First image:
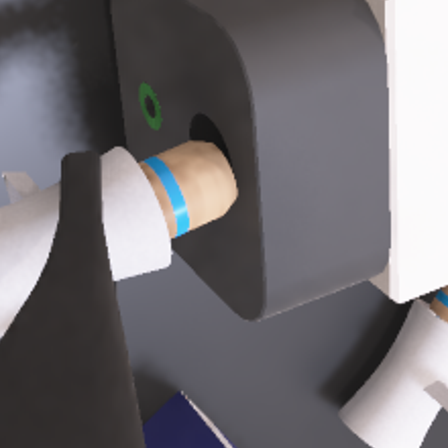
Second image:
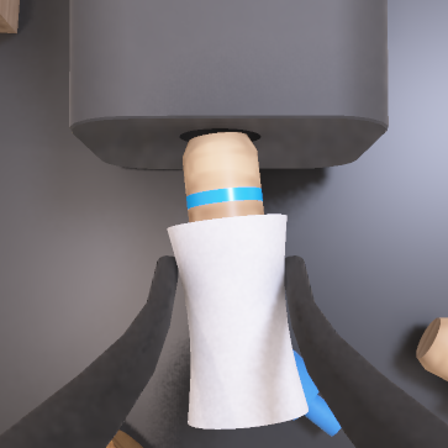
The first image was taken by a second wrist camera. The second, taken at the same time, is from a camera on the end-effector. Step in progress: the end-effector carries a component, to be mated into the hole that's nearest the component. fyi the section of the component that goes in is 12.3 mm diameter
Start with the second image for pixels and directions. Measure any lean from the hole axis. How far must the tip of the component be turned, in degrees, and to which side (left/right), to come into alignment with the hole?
6 degrees, right
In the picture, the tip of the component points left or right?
left
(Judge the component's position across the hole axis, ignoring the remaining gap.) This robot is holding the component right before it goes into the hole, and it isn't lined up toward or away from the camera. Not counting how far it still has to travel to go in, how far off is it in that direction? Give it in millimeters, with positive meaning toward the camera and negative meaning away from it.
+6 mm
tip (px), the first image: (220, 171)
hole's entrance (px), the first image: (210, 156)
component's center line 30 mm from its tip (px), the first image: (41, 250)
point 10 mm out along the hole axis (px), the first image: (153, 174)
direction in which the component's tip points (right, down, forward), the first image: [0.89, -0.35, 0.28]
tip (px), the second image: (217, 139)
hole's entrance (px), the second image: (220, 137)
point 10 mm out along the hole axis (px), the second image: (220, 195)
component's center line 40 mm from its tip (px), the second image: (244, 384)
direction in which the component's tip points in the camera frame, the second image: [-0.11, -0.99, 0.03]
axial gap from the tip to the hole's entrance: 1 mm
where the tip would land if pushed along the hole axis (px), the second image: (217, 130)
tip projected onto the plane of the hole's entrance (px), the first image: (228, 169)
